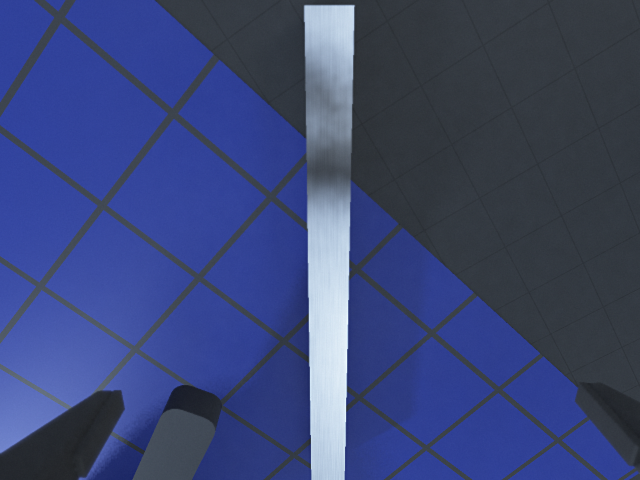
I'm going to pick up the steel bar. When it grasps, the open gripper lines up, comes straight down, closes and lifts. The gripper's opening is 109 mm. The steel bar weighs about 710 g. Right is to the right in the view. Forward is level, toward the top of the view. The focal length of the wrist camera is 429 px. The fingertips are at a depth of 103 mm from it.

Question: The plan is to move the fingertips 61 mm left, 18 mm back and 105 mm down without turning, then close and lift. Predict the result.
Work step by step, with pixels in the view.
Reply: Open fingertips: (90, 281) and (317, 279)
Their height above the table: 5 mm
Way in: a finger hits the steel bar at (319, 290).
Answer: A finger hits the steel bar on the way in.

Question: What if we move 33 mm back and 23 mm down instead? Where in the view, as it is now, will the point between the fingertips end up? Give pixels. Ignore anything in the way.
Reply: (343, 431)

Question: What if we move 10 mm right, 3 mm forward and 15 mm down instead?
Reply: (383, 345)

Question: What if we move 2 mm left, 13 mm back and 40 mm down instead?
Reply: (335, 346)
